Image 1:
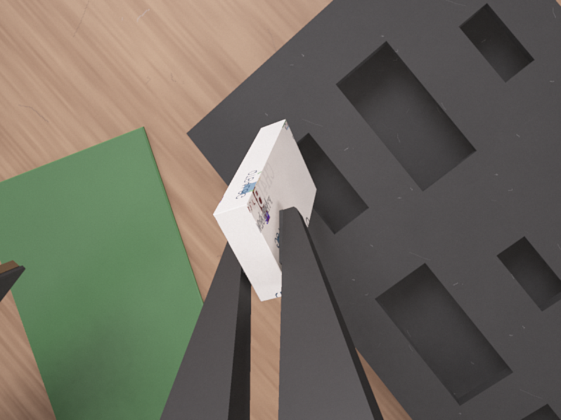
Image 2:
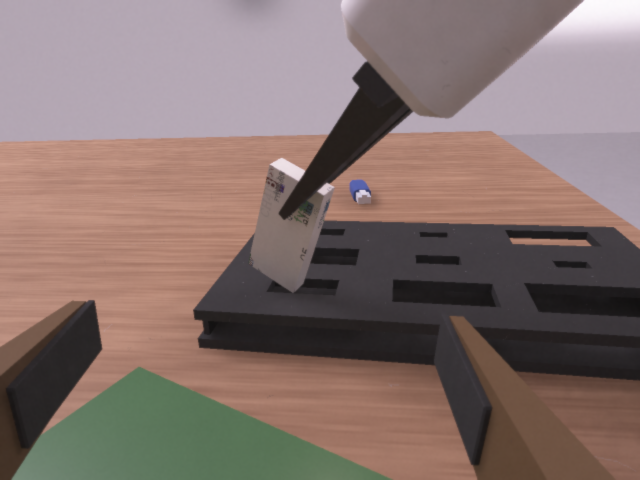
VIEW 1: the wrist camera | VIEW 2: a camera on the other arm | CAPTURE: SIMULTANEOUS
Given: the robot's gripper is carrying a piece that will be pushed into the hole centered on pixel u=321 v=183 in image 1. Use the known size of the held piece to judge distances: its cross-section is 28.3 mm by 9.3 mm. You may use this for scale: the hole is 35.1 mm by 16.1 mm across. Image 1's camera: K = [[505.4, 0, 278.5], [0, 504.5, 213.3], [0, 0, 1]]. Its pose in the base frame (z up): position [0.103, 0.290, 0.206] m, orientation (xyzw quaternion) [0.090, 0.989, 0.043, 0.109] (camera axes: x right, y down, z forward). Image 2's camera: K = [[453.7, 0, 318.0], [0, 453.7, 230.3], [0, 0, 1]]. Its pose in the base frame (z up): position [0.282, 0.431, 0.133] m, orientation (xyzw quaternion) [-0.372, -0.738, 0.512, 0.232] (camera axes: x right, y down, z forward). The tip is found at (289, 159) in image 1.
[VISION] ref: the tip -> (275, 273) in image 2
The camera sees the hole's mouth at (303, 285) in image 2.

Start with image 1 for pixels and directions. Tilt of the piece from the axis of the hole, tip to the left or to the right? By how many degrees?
Left, 1°
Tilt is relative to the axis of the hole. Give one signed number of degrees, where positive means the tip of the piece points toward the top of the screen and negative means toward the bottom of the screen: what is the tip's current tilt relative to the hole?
24
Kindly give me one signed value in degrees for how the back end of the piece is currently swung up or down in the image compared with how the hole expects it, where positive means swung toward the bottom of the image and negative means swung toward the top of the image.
+24°
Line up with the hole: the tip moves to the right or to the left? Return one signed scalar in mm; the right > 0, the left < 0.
10.5
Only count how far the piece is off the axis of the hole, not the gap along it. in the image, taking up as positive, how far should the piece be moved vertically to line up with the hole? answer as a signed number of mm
-8.9 mm
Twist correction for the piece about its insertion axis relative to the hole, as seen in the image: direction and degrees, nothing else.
counterclockwise 20°
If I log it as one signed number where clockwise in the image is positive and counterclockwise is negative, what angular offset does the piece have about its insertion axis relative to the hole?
20°
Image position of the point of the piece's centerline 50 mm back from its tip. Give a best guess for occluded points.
(261, 234)
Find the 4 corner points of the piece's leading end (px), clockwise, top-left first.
(261, 128), (285, 119), (316, 189), (293, 196)
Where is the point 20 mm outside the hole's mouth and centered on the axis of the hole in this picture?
(313, 186)
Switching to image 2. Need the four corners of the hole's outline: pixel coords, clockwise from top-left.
(274, 277), (339, 280), (335, 295), (266, 291)
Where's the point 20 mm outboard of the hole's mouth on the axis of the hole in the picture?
(301, 250)
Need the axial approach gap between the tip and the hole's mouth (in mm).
7.6 mm
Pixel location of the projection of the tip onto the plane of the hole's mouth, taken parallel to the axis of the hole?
(276, 286)
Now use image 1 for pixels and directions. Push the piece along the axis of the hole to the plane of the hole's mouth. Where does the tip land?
(293, 159)
